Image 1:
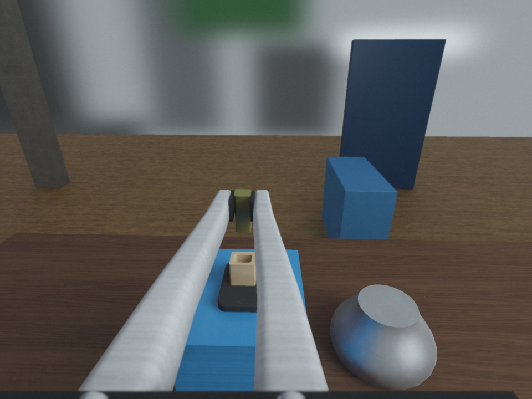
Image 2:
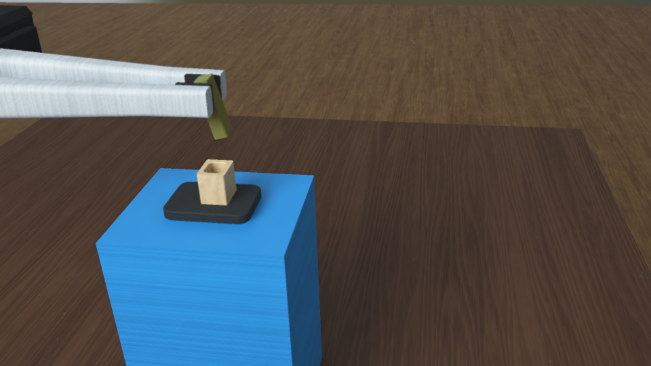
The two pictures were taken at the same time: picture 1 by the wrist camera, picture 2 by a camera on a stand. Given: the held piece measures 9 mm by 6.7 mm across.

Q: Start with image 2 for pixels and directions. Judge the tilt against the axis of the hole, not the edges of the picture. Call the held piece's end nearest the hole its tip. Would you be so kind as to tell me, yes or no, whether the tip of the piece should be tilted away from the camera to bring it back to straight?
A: Yes
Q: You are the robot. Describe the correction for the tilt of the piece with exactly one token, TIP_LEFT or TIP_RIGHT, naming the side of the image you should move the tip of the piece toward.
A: TIP_LEFT
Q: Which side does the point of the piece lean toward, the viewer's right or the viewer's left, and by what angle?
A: The viewer's right, 13°
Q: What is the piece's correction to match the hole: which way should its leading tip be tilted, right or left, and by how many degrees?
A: Left, 13 degrees
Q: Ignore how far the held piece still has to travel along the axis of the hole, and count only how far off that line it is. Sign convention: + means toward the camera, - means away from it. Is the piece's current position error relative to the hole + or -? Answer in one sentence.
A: The error is +.
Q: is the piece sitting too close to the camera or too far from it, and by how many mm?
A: too close to the camera, 2.4 mm
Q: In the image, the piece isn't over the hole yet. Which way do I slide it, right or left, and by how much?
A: Left, 5.6 mm
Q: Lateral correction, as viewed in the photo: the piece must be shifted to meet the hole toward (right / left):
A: Left
